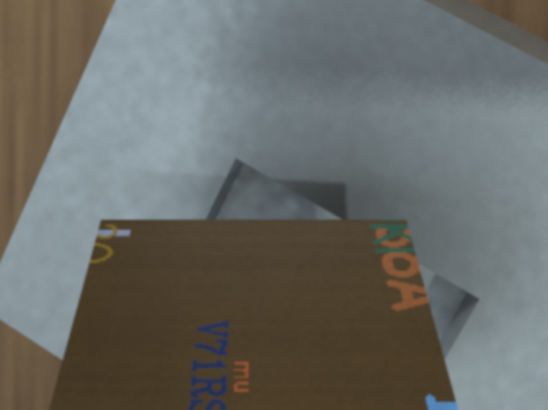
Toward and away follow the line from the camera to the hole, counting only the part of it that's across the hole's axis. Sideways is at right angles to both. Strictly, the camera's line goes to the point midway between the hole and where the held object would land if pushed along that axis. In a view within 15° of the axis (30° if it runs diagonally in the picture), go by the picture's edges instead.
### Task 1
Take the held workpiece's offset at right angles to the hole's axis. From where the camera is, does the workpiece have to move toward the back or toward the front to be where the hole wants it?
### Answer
back
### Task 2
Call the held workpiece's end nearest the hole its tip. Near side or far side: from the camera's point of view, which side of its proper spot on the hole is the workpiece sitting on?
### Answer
Near side
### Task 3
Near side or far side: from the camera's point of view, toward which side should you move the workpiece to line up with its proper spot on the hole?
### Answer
Far side
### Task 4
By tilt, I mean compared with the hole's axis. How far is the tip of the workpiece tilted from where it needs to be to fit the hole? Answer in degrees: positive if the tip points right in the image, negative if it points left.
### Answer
-18°
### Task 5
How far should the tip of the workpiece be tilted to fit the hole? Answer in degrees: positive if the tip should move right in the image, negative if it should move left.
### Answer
+18°
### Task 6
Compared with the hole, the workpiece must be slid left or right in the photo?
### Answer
Right
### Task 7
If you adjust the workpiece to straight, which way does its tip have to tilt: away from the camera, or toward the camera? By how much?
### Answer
Away from the camera, 2 degrees
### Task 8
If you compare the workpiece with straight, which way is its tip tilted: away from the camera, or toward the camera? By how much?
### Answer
Toward the camera, 2 degrees
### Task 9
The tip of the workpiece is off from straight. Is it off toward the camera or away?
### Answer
toward
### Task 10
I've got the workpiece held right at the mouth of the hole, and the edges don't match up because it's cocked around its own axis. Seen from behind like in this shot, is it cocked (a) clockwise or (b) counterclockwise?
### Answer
b
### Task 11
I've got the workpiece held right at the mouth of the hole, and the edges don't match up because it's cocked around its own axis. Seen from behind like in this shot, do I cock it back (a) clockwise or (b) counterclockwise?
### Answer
a
